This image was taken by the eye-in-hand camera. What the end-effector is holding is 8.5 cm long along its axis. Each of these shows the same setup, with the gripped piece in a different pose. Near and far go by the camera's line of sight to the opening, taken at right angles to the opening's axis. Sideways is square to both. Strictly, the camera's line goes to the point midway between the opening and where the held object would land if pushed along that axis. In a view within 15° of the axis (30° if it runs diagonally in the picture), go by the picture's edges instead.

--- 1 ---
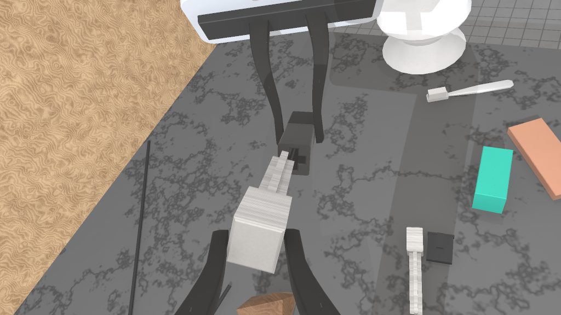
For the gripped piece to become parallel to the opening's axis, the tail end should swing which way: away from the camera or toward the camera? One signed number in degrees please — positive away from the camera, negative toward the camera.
3
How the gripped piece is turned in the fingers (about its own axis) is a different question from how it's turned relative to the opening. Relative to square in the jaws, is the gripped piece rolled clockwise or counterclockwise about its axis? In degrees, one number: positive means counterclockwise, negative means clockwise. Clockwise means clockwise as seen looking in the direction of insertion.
-12
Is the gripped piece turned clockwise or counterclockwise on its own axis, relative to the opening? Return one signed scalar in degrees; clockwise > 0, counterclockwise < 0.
11
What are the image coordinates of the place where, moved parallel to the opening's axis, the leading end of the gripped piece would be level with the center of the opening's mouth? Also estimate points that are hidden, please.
(283,159)

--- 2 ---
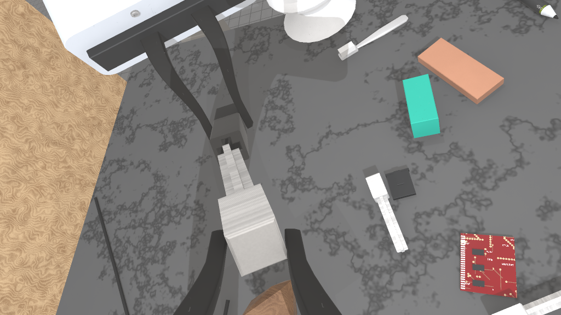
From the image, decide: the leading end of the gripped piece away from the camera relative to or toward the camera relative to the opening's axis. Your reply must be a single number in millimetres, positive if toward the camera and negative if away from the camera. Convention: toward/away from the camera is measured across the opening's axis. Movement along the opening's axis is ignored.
0.2
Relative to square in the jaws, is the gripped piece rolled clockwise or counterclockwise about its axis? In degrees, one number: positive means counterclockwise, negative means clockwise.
18
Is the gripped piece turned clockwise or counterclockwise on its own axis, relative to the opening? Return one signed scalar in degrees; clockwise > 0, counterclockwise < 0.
0
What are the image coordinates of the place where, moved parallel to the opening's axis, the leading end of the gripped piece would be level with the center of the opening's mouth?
(229,149)

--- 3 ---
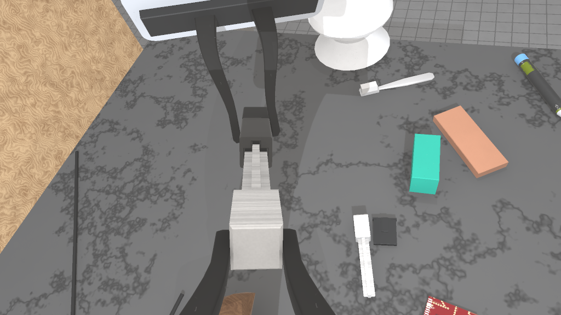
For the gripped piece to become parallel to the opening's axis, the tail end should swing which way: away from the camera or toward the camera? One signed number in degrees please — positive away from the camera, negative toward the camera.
0
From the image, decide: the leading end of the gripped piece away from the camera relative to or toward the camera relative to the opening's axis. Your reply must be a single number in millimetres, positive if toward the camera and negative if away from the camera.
0.0
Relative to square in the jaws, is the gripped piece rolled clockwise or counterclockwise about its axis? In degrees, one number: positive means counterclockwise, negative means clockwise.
0
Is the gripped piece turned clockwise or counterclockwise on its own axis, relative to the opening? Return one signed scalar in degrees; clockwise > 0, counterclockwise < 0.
0
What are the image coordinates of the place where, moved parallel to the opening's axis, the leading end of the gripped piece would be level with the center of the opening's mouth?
(255,152)

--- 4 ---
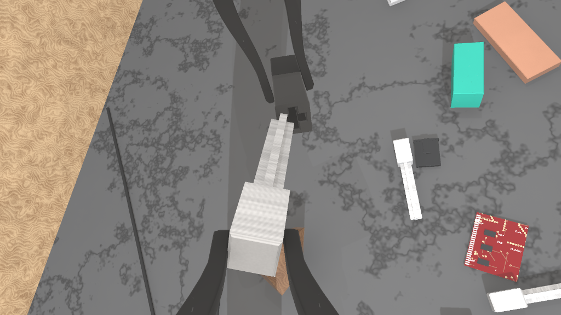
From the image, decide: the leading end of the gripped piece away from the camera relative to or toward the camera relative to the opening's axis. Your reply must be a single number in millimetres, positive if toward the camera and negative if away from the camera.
-0.5
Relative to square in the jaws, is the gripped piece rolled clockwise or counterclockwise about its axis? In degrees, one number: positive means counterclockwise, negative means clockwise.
-7
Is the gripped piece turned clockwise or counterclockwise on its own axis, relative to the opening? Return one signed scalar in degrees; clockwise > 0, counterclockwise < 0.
17
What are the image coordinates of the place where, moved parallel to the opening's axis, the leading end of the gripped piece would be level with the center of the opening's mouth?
(282,121)

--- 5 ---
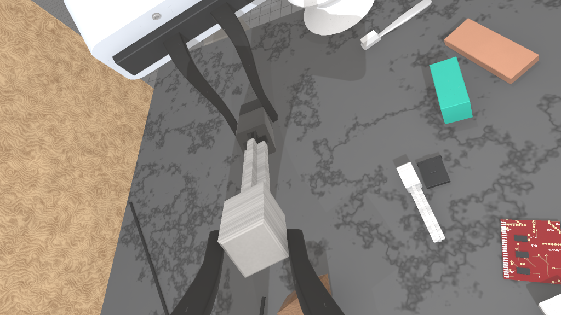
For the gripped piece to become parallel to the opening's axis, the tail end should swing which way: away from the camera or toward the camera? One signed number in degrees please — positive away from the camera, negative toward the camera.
-3
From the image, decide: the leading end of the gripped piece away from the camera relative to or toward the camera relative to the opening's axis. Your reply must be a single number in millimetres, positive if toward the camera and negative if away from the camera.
-0.1
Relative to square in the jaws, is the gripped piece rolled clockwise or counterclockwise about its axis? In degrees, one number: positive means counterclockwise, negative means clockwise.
30
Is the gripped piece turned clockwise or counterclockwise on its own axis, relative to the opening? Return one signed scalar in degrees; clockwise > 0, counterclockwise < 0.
-8
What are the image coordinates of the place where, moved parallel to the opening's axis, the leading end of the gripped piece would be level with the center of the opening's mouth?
(256,143)

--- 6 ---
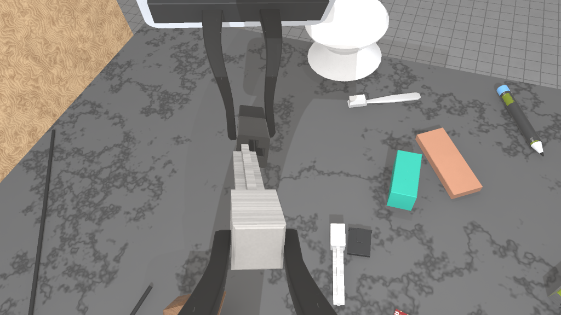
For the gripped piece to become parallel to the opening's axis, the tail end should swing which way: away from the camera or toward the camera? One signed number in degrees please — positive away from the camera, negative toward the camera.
0
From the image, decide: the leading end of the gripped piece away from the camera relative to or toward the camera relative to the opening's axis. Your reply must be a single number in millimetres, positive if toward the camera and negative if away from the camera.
0.2
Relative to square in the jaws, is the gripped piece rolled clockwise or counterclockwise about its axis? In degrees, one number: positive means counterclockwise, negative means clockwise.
-3
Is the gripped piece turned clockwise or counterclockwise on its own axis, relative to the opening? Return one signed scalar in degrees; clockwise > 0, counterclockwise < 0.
-4
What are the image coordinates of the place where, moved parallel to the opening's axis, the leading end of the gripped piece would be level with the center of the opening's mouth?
(244,151)

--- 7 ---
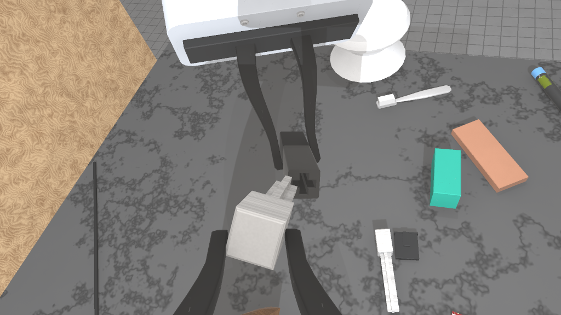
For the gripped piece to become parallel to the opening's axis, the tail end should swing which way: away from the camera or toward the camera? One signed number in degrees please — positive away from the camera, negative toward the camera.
16
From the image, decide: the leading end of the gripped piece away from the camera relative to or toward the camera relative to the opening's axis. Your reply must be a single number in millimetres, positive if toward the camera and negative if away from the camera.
2.3
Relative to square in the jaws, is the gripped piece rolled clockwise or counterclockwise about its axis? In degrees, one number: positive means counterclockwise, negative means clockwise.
-15
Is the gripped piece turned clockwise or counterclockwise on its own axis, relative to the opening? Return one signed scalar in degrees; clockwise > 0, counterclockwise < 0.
13
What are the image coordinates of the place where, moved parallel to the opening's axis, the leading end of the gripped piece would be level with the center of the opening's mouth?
(285,184)

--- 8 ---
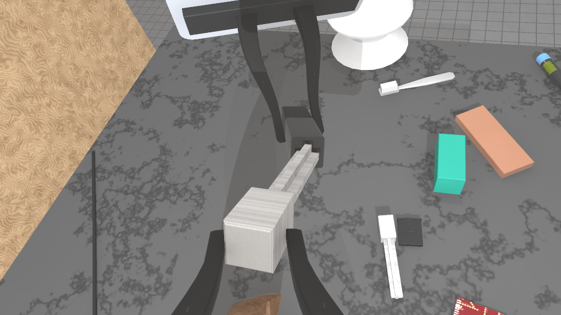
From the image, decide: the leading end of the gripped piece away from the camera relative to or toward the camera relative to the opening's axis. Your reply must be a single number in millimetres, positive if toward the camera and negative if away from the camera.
-0.1
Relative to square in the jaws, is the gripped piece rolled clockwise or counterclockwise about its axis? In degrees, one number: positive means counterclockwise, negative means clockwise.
0
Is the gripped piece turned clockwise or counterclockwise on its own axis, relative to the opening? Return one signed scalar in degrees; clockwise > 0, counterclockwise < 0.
0
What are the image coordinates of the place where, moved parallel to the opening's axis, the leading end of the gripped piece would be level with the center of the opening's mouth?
(307,152)
